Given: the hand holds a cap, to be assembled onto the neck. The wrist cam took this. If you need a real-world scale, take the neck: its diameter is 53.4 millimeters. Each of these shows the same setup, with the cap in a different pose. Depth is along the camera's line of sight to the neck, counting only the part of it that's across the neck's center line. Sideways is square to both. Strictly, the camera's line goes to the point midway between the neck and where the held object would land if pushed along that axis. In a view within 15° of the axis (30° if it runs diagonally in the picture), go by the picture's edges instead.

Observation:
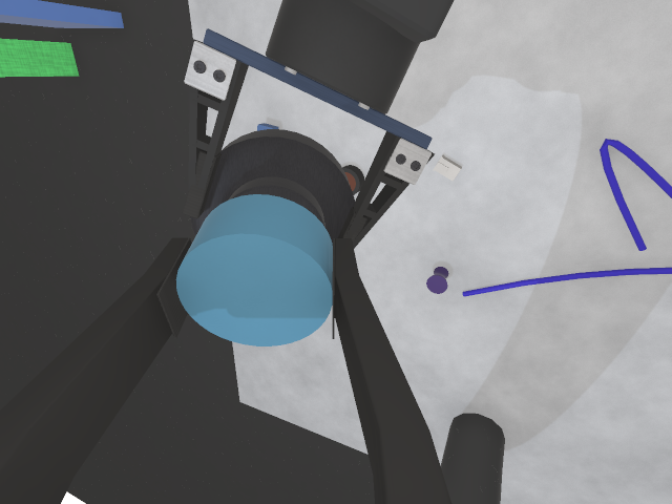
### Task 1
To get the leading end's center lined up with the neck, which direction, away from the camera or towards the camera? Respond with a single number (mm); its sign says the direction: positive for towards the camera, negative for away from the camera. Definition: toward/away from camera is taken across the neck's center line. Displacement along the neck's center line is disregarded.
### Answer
-2.8

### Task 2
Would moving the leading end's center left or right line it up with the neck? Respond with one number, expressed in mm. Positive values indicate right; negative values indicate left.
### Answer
0.6

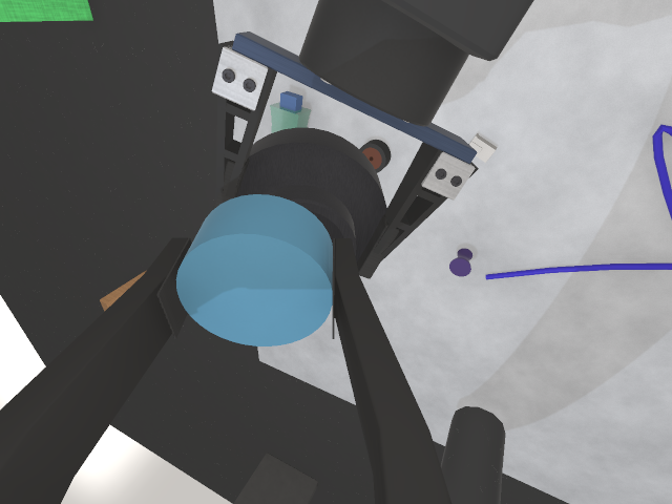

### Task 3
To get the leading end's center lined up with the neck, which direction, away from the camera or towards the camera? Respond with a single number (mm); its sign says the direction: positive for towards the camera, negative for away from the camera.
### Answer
-4.3

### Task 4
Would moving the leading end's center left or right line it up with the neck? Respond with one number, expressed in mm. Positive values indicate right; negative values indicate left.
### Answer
14.6

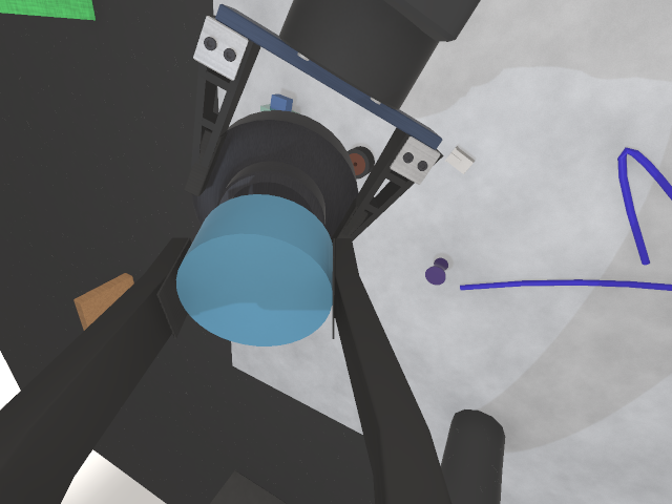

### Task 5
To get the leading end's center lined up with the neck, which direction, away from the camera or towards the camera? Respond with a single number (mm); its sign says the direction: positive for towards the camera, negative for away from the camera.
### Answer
0.9

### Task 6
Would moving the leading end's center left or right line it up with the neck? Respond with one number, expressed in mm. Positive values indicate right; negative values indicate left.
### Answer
-2.3

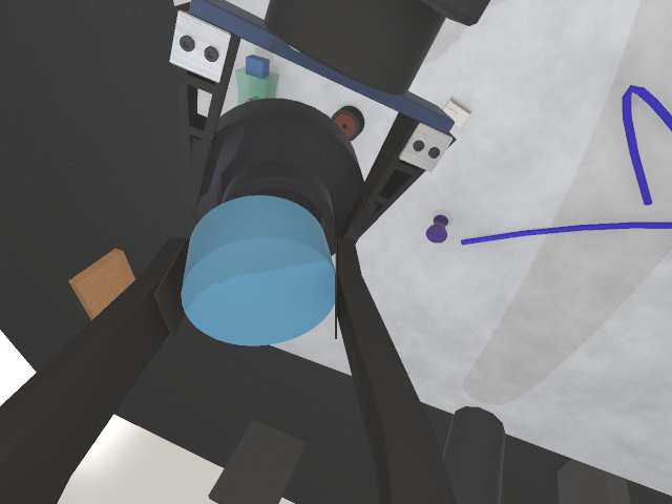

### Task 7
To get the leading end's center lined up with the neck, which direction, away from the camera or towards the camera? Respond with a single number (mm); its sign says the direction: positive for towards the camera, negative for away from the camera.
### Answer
3.1

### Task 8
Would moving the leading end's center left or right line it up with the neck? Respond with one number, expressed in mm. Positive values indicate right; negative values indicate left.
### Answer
6.5

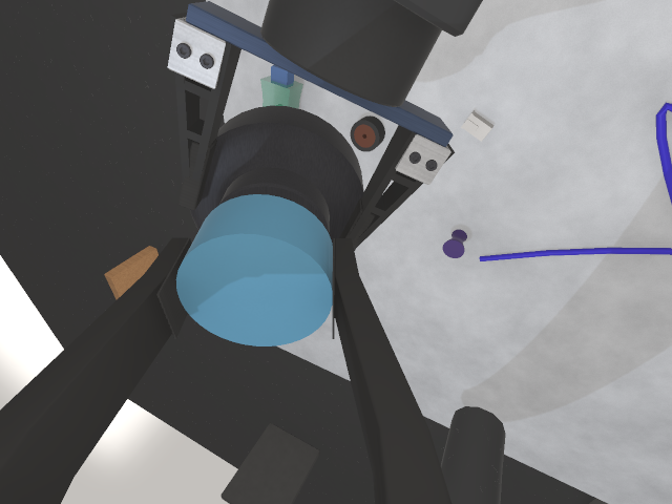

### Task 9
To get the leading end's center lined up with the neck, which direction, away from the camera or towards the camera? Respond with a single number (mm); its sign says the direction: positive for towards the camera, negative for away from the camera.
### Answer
0.0

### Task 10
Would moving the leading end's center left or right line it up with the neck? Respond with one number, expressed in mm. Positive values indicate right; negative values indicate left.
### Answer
0.0
